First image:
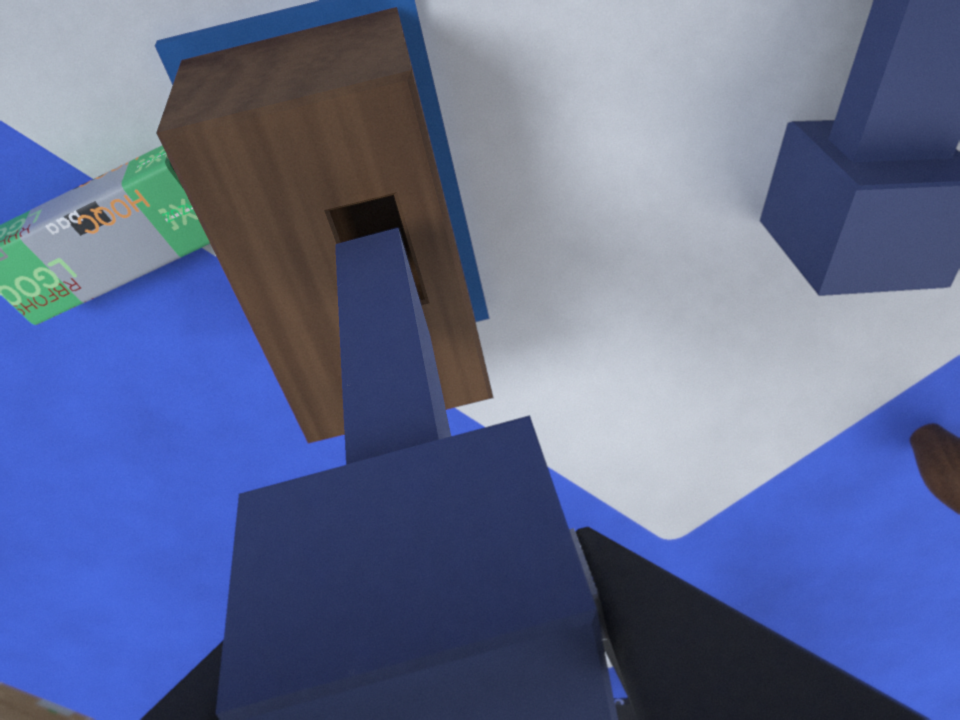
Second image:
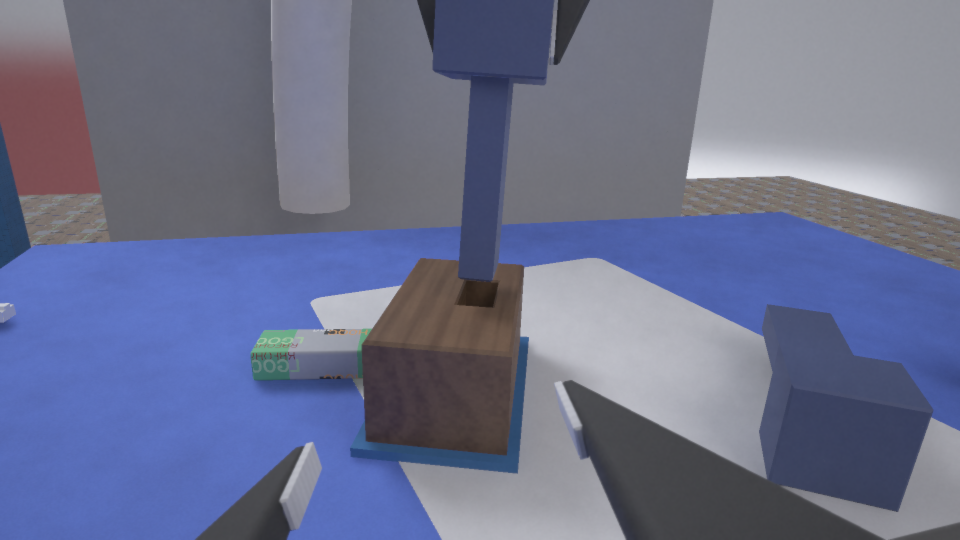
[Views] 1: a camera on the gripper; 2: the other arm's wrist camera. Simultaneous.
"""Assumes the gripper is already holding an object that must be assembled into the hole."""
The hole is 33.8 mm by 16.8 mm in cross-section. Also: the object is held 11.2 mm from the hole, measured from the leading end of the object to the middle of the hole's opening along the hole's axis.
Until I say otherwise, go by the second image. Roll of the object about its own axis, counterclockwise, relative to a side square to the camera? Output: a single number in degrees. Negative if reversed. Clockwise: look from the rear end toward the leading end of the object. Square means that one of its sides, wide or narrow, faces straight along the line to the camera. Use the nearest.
-5
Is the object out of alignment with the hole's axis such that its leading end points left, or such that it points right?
left
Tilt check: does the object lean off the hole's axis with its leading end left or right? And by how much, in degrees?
left, 2°
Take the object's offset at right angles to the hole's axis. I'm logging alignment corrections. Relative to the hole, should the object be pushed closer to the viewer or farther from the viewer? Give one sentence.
It should be pushed farther from the viewer.
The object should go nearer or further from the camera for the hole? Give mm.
Further, 2.2 mm.
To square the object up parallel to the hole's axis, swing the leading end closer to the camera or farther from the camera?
farther
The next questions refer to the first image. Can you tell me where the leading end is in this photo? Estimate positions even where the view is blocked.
(384, 289)
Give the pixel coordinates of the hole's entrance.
(379, 259)
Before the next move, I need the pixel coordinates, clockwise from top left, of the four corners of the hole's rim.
(329, 212), (394, 196), (425, 301), (366, 315)
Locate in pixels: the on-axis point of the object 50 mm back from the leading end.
(401, 409)
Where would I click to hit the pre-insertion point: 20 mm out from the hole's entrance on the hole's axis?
(384, 303)
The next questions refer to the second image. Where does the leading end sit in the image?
(479, 272)
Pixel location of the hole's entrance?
(478, 291)
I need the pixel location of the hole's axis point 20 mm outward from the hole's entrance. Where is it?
(480, 253)
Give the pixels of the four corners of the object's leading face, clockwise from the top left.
(469, 262), (495, 265), (489, 282), (460, 279)
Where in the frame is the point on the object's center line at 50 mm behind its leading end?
(487, 166)
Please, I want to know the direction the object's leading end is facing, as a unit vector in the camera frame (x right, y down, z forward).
[-0.07, 0.96, 0.26]
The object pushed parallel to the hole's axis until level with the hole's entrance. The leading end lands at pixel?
(478, 293)
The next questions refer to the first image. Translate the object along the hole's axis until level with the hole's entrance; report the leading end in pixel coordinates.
(382, 265)
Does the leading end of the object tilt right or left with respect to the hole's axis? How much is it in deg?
left, 1°
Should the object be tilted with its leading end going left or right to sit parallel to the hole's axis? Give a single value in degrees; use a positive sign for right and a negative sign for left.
1
